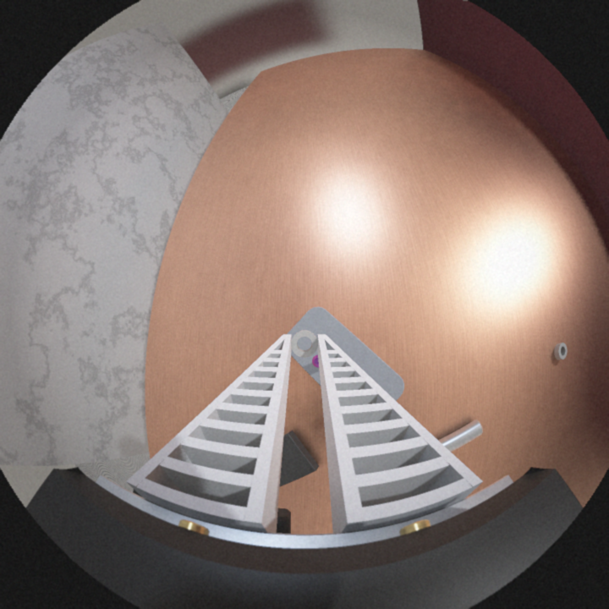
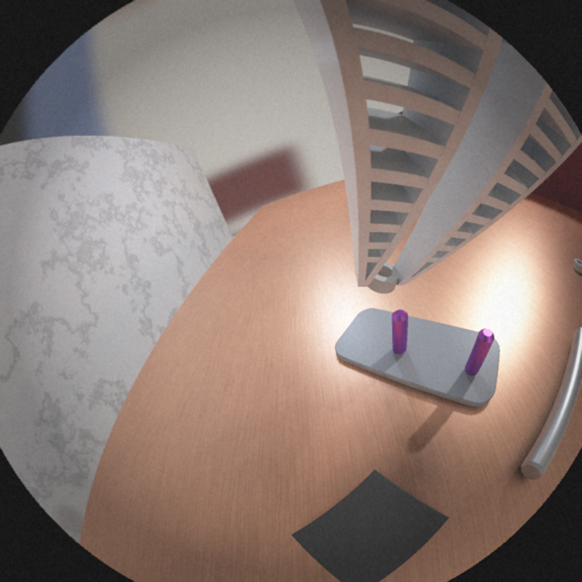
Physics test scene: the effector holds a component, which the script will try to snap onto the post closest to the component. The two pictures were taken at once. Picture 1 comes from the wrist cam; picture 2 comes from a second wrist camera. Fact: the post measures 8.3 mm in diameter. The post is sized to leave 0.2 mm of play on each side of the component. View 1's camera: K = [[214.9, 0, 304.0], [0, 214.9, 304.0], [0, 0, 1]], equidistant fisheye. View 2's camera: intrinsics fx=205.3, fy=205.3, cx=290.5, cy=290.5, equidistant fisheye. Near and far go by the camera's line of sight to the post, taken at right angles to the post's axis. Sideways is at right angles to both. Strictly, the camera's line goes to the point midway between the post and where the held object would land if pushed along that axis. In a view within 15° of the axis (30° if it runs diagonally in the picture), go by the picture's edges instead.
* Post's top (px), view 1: [317, 361]
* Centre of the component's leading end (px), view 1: [304, 342]
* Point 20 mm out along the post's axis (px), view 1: [308, 360]
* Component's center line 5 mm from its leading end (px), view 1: [304, 343]
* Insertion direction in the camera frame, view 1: [0.29, 0.26, 0.92]
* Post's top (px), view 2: [399, 312]
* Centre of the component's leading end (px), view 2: [379, 282]
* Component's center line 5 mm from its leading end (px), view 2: [382, 274]
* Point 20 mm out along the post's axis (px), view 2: [398, 276]
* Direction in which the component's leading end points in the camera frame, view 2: [0.04, 0.73, 0.68]
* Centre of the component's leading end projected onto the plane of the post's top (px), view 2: [382, 302]
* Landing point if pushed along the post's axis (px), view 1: [309, 344]
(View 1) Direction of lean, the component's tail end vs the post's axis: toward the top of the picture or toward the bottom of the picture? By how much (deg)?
12.0° down
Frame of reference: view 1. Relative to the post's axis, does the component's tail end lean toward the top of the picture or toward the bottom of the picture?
Down
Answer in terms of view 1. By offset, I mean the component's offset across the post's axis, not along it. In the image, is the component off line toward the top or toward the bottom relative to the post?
Toward the top
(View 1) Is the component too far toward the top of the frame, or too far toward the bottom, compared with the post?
Too far toward the top
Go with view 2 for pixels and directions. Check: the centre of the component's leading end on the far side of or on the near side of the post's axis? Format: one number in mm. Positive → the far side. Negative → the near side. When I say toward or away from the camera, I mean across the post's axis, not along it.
+8.3
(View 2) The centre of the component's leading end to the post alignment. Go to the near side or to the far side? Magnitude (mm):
8.3 mm to the near side
